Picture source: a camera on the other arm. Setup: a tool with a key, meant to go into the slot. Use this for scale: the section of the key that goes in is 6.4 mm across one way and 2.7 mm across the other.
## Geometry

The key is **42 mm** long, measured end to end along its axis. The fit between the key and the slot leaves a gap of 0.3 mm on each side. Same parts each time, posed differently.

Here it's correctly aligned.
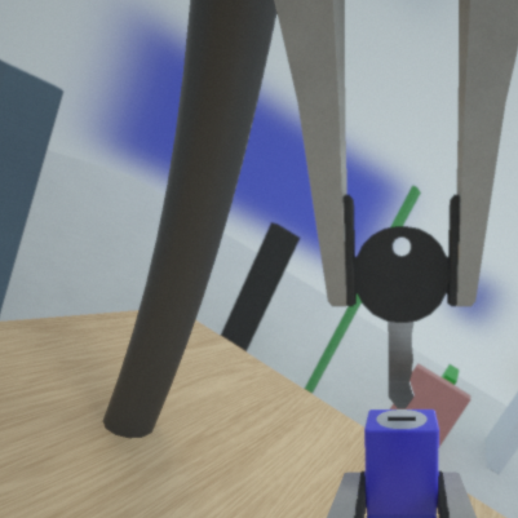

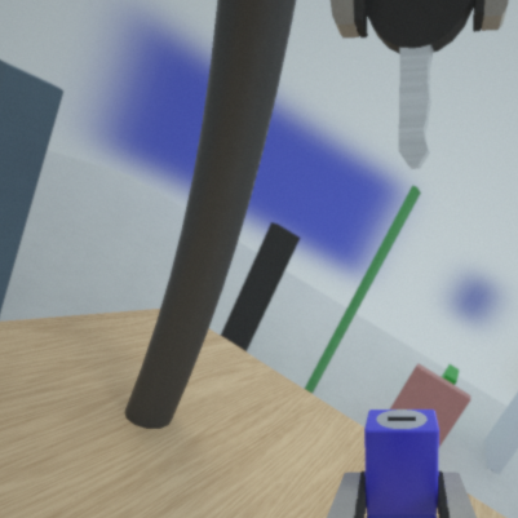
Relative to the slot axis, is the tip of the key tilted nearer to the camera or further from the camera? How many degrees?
1.1 deg further

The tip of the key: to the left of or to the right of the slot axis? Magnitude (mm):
2.7 mm right

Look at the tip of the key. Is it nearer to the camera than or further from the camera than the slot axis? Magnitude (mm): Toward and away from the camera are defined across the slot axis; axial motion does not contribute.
2.3 mm nearer

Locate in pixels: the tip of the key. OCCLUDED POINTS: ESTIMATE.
(414, 167)

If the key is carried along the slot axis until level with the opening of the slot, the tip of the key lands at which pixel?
(412, 422)

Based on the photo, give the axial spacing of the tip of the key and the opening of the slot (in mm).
57.2

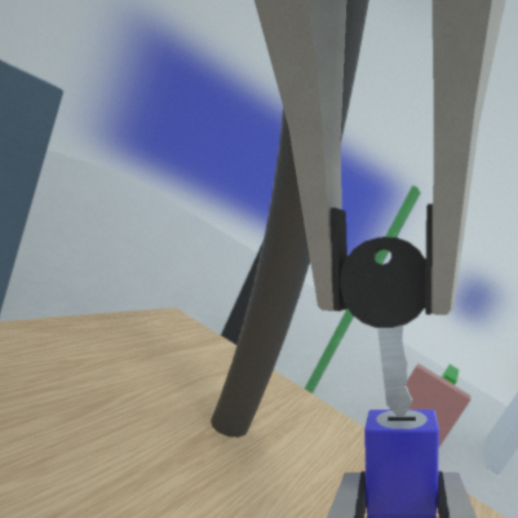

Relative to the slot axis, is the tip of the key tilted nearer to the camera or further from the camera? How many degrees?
10.6 deg nearer

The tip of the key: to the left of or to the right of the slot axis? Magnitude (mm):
0.1 mm left

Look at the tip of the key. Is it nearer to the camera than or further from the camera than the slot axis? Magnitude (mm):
1.8 mm nearer

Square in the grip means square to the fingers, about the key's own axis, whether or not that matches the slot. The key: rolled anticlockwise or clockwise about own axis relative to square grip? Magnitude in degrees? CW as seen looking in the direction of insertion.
13.0 deg anticlockwise

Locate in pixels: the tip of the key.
(401, 414)

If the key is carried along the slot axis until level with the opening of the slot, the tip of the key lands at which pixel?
(401, 421)

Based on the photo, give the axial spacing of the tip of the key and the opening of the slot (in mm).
1.8

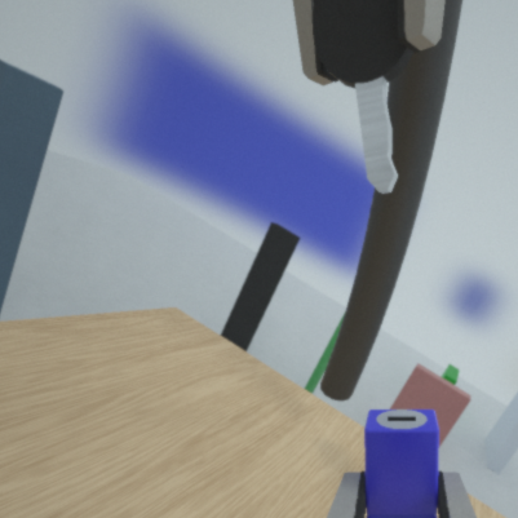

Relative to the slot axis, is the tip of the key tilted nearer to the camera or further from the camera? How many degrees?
0.3 deg nearer

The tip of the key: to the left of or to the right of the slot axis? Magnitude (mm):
3.6 mm left

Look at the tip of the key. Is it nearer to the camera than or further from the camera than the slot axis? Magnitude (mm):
0.3 mm further

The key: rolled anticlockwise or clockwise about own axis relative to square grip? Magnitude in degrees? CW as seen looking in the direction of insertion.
19.6 deg anticlockwise

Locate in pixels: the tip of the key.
(385, 192)

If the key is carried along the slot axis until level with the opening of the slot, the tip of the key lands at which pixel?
(387, 418)

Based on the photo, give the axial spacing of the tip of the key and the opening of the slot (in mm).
52.8
